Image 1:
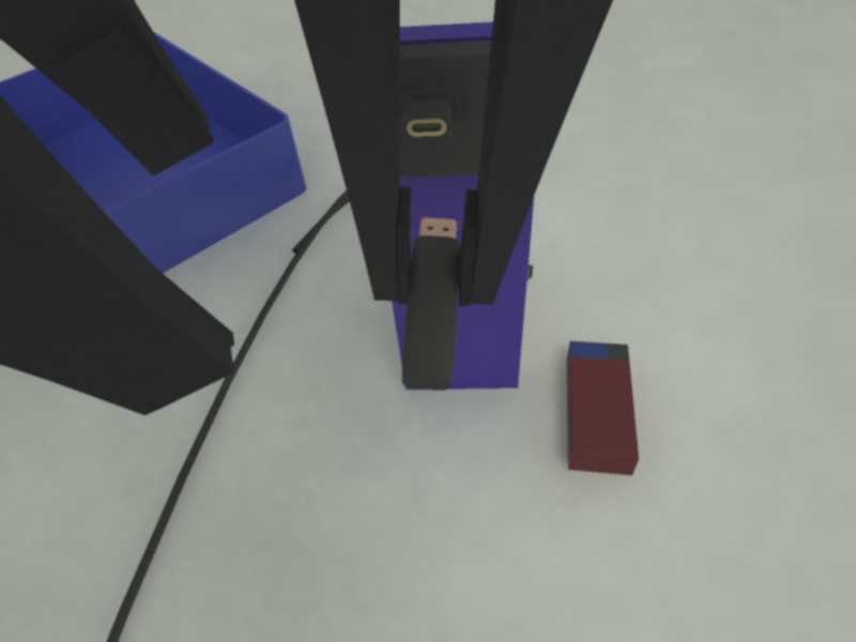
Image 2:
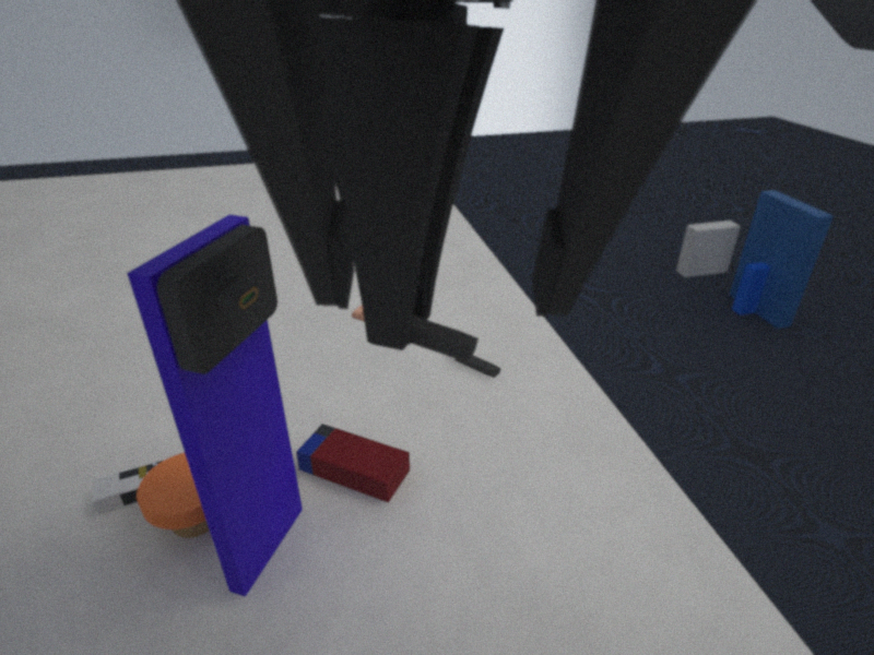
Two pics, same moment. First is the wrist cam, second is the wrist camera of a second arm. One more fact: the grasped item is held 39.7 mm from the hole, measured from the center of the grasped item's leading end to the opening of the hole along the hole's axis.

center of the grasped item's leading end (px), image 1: (438, 221)
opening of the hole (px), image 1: (426, 127)
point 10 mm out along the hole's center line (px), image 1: (425, 148)
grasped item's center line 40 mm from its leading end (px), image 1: (427, 373)
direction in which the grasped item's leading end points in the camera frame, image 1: [0.07, -0.84, 0.54]
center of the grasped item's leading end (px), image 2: (356, 310)
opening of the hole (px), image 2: (249, 297)
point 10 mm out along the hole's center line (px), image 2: (273, 302)
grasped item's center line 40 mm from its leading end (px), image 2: (467, 347)
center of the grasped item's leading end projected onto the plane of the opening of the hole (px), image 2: (255, 293)
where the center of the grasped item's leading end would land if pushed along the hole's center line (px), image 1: (440, 127)
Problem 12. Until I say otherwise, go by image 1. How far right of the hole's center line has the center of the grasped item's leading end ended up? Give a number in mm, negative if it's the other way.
3.8
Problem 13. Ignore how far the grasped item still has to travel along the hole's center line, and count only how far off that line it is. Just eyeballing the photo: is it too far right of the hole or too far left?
It's too far right.
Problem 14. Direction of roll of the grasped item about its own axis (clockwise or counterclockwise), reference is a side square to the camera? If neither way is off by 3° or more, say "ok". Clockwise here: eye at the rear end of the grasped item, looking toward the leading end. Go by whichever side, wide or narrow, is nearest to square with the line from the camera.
ok
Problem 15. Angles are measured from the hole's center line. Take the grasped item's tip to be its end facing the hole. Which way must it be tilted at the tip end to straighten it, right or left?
left
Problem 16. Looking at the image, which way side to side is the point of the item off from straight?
Right
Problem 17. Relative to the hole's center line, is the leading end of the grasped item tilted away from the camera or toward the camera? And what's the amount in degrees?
toward, 8°
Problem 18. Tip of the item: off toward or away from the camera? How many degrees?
Toward, 8°
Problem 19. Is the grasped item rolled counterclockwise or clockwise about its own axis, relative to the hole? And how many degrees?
clockwise, 5°
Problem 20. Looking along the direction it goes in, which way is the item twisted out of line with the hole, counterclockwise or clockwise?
It's twisted 5° clockwise out of line.
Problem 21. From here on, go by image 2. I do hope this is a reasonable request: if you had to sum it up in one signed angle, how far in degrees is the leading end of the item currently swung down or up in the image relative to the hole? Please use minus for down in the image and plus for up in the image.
+8°
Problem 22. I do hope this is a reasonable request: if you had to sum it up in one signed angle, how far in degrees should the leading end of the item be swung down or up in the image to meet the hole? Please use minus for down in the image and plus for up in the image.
-8°
